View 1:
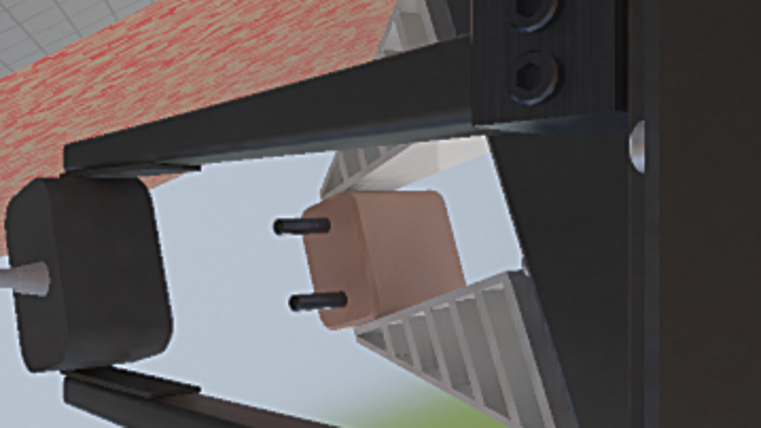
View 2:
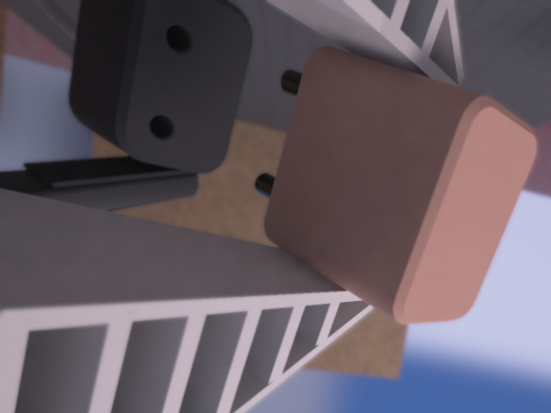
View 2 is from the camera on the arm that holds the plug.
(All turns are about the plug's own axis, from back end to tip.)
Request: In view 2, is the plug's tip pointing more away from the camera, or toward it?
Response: away
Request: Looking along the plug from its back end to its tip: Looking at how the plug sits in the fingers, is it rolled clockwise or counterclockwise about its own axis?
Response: counterclockwise
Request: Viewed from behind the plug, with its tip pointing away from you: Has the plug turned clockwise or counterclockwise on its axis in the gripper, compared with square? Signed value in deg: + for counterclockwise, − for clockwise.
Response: 2
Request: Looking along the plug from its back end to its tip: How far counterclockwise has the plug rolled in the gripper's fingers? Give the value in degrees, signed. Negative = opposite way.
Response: 2
